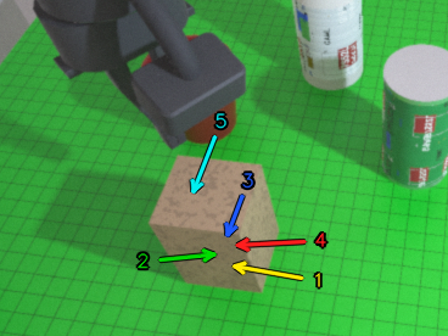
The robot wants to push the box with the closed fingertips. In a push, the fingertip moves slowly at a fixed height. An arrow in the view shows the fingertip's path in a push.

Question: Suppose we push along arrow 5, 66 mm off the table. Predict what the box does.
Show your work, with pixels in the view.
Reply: The push goes from (214, 137) to (193, 191).
In the view, it goes mostly down.
The center of mass is at (221, 227). Projected to the push's height, it's at (217, 216).
The push's line passes left of the center of mass.
Pushing down, left of the center of mass, turns it counterclockwise.
Answer: It slides, and turns counterclockwise by about 20° (seen from above).
